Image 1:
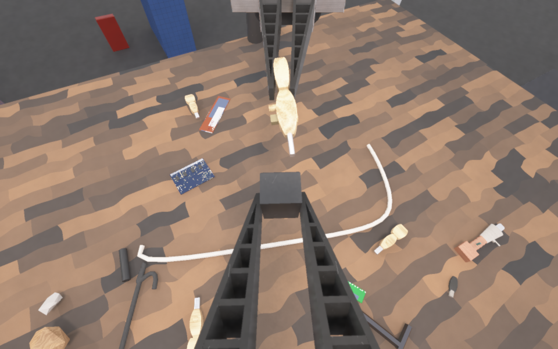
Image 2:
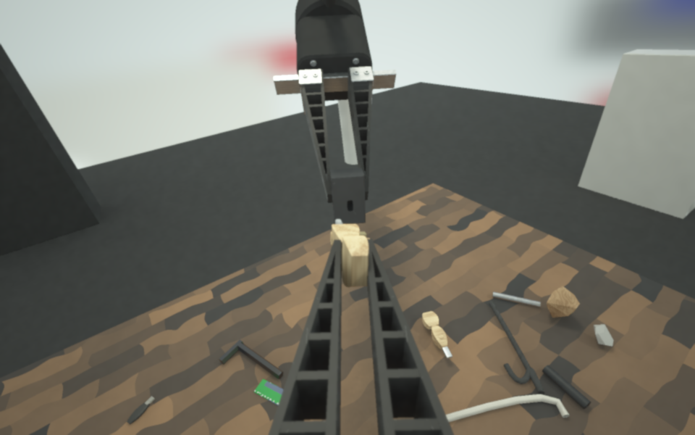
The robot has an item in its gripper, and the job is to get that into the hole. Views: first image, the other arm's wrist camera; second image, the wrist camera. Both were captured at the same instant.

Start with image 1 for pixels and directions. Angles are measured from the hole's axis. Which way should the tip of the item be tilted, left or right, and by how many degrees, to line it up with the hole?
Left, 4.8 degrees

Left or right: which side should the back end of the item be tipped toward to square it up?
Right

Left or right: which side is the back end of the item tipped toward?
Left

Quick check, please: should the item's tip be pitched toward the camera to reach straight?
Yes

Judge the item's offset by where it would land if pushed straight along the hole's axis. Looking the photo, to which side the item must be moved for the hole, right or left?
Left

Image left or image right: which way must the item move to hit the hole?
Image left

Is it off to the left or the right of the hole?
right

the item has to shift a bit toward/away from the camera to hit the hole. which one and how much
toward, 3 mm
